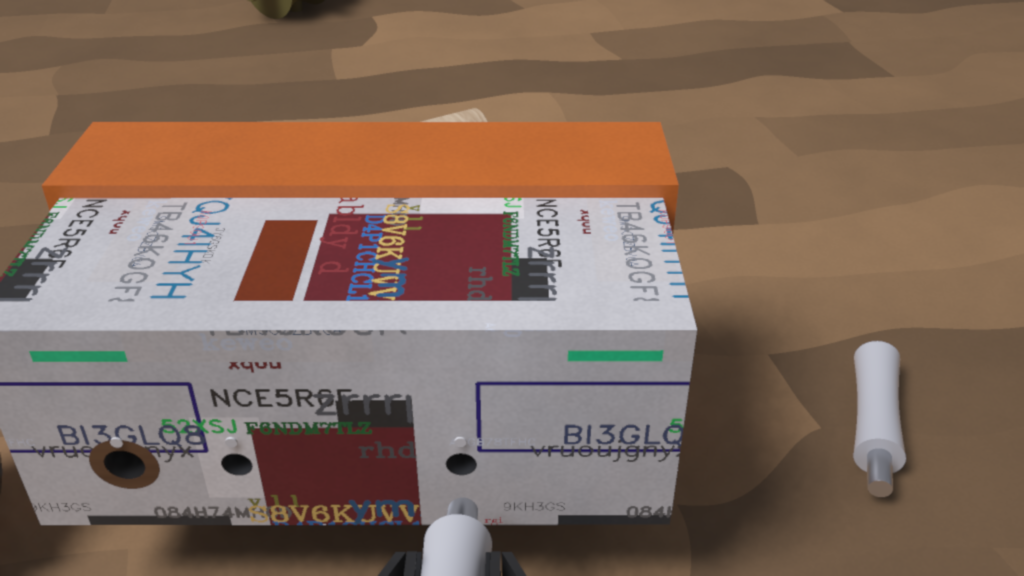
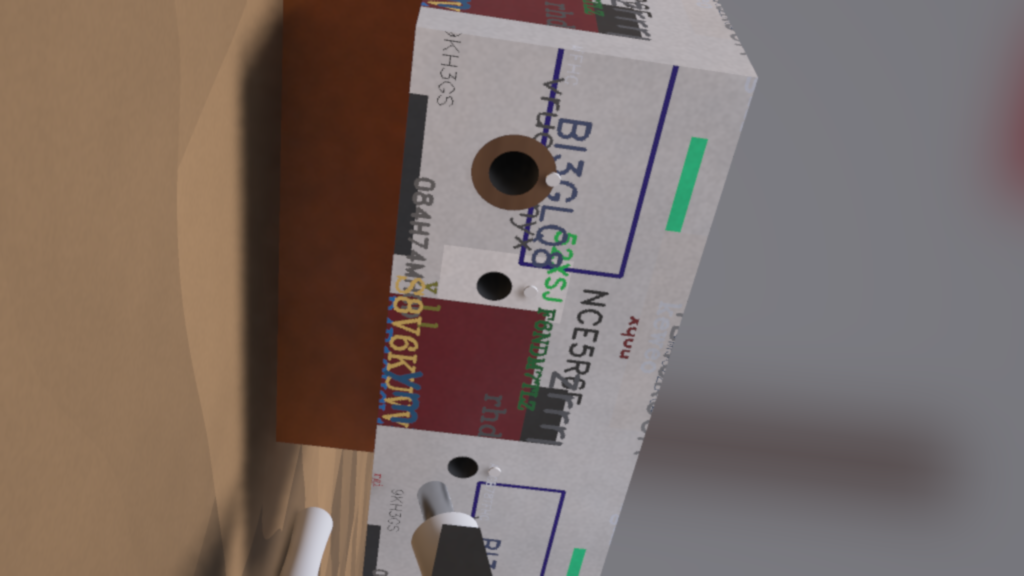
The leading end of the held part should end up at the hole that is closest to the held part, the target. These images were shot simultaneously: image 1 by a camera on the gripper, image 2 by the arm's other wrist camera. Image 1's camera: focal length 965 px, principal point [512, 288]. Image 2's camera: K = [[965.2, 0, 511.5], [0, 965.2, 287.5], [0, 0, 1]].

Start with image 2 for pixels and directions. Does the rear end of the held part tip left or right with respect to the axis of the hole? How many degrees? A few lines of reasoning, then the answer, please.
Tip at [431, 491]
10 mm back along its center line: [445, 537]
If it were straight, that would be at [427, 538]
The difference has a component of 17.5 px right
At about 6.33 px/mm, that's 17.5 / 6.33 = 2.8 mm
Its rear end leans asin(2.8 / 10) = 16° that way, so its tip points left
Answer: Right, 16°
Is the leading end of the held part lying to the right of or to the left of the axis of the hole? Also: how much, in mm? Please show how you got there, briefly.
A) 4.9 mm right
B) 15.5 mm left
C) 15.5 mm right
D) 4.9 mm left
Tip at [431, 491], hole at [462, 467]
Gap along the axis ≈ 5.9 mm
Pushed straight in, it lands at [434, 466]
Its miss has a component of 28.5 px left
Scale that way ≈ 5.83 px/mm
Offset = 28.5 / 5.83 = 4.9 mm
Answer: D
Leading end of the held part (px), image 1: [463, 510]
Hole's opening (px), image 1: [461, 464]
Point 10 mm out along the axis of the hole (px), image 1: [458, 509]
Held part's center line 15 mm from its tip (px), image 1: [455, 563]
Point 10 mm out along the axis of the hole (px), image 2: [460, 512]
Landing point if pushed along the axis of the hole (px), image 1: [464, 484]
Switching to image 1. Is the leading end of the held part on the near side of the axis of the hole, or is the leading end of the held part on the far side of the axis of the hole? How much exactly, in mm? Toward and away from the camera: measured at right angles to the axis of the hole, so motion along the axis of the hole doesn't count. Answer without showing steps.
Far side, 4.8 mm
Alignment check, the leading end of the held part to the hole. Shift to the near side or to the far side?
Near side
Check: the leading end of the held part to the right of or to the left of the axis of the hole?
Right
